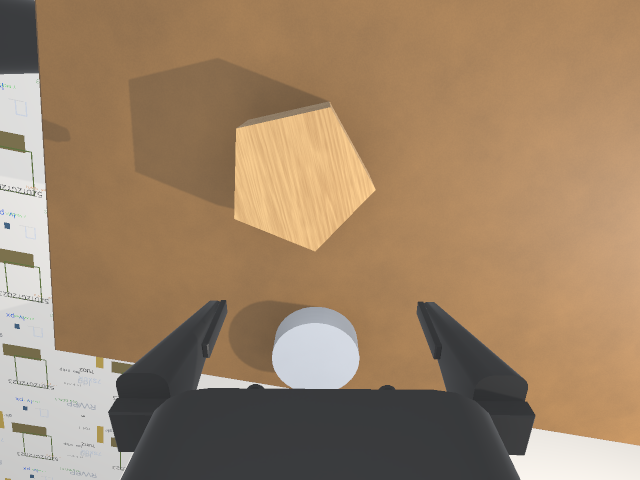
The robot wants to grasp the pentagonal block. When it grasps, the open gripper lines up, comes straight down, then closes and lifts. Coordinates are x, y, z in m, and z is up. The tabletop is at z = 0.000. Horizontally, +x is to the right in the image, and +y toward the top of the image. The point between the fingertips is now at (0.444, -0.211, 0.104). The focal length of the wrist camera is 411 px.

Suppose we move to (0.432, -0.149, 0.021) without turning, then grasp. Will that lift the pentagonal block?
Yes.

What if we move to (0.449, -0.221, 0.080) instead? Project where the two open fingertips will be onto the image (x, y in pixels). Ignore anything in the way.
(248, 295) and (412, 296)

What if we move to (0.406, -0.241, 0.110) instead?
(141, 370) and (323, 371)
